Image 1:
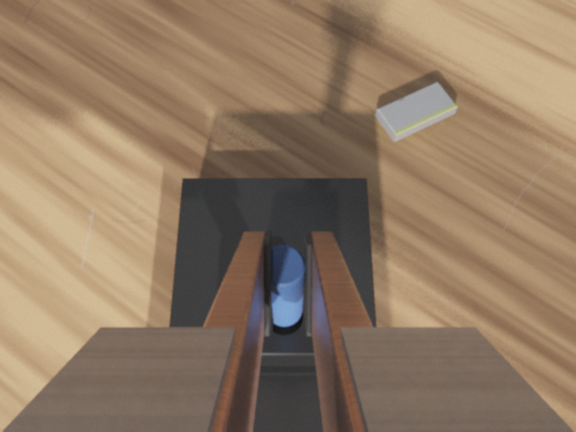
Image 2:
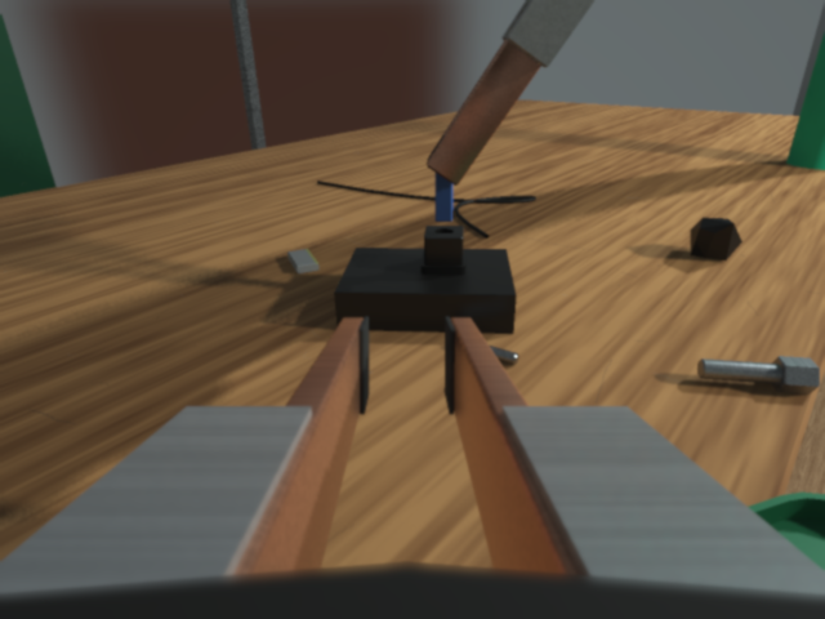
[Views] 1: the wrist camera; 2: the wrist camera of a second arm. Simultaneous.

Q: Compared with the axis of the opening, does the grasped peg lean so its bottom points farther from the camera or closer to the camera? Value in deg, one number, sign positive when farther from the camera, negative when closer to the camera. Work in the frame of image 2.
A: 0
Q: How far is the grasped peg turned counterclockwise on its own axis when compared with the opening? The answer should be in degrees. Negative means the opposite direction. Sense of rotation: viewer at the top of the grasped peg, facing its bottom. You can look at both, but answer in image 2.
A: 0
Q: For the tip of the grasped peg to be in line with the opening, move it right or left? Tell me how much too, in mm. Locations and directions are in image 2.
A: 0 mm
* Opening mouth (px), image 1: (284, 316)
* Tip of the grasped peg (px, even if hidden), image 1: (284, 309)
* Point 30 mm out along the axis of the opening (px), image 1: (283, 282)
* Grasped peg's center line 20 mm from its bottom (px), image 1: (283, 286)
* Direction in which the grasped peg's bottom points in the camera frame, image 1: [0.00, 0.43, 0.90]
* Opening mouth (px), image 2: (444, 231)
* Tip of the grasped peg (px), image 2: (443, 220)
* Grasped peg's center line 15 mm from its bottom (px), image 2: (443, 194)
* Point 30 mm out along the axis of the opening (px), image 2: (444, 179)
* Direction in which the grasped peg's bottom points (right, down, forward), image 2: [0.02, 0.89, 0.45]
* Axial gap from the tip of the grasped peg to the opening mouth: 6 mm
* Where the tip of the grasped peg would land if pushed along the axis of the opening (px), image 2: (443, 231)
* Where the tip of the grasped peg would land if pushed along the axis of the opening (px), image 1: (284, 315)
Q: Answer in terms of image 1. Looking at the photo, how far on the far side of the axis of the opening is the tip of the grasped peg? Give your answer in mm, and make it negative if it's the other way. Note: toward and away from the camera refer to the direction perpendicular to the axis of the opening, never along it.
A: 0
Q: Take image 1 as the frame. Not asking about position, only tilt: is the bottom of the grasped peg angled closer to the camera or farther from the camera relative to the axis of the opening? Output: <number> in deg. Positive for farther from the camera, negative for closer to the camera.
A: 0
